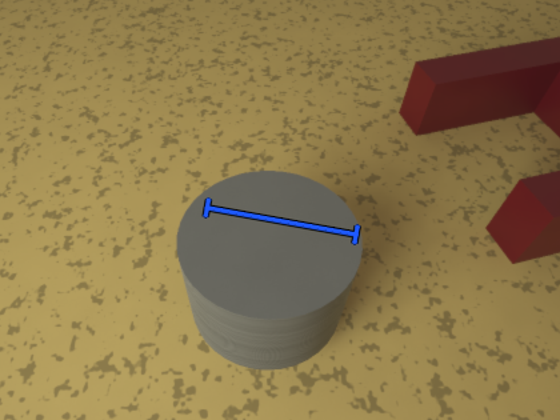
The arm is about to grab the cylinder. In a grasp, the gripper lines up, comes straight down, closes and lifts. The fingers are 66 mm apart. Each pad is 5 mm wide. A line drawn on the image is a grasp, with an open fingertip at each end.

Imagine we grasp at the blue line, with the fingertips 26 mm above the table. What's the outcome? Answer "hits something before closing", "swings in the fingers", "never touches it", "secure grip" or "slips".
slips
